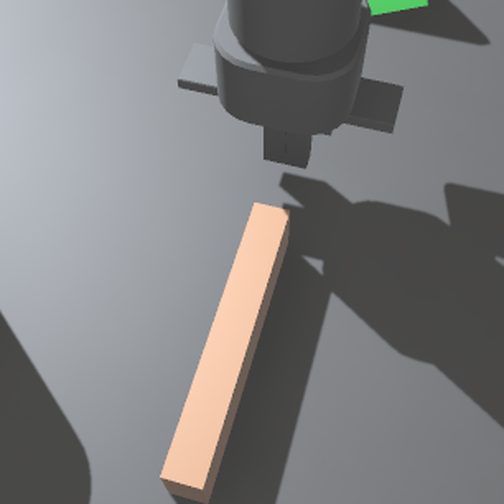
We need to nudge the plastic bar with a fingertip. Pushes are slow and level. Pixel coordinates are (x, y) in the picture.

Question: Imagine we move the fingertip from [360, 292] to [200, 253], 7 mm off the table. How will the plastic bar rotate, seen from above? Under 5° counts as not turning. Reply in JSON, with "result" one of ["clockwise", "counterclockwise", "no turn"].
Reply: {"result": "counterclockwise"}
